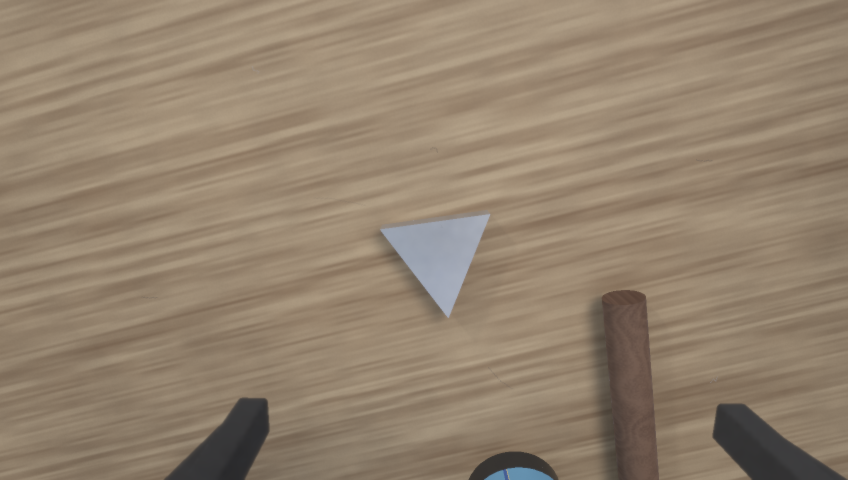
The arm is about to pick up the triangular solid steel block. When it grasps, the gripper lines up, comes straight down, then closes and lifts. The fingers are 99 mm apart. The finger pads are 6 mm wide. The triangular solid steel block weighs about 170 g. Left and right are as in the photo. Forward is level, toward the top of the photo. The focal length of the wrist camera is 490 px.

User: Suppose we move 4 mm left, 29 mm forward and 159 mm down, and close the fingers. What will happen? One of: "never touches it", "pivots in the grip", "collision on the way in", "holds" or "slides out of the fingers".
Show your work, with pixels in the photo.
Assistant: Open fingertips: (352, 195) and (540, 197)
Their height above the table: 8 mm
Way in: clear.
Between the pads: nothing. They close 5 mm to the side of it.
Answer: never touches it

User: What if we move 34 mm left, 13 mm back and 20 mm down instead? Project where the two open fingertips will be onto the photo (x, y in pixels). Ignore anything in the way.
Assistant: (171, 415) and (538, 419)

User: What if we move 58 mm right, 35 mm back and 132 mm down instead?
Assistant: (472, 328) and (669, 331)

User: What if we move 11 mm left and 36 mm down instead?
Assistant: (270, 345) and (605, 349)
